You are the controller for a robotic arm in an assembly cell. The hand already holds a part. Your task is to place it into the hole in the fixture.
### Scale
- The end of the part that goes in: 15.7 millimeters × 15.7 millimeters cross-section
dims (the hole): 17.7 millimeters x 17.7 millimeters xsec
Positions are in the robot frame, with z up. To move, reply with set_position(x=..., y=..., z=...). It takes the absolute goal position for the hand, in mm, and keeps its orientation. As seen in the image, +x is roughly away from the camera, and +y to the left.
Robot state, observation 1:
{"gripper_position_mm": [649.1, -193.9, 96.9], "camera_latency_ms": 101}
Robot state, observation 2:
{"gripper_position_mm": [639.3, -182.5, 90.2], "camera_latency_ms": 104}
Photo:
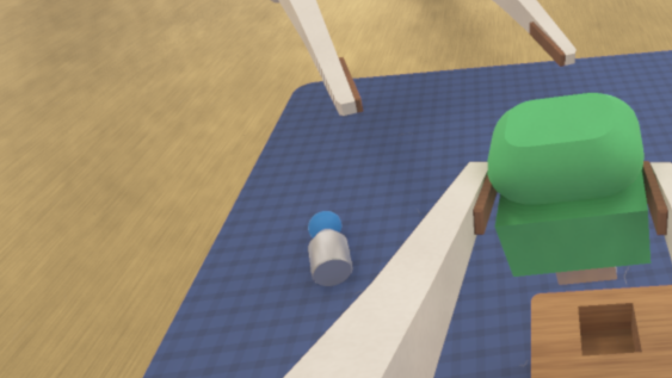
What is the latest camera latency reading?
104 ms
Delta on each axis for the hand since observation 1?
[-9.8, 11.4, -6.7]
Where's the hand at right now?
[639.3, -182.5, 90.2]
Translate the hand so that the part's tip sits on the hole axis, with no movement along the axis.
set_position(x=638.3, y=-188.8, z=90.2)
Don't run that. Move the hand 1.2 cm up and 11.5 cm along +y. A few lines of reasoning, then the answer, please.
Now at [639.3, -182.5, 90.2]
Move by [0.0, 115.0, 12.0]
x: 639.3 + 0.0 = 639.3
y: -182.5 + 115.0 = -67.5
z: 90.2 + 12.0 = 102.2
Final answer: set_position(x=639.3, y=-67.5, z=102.2)
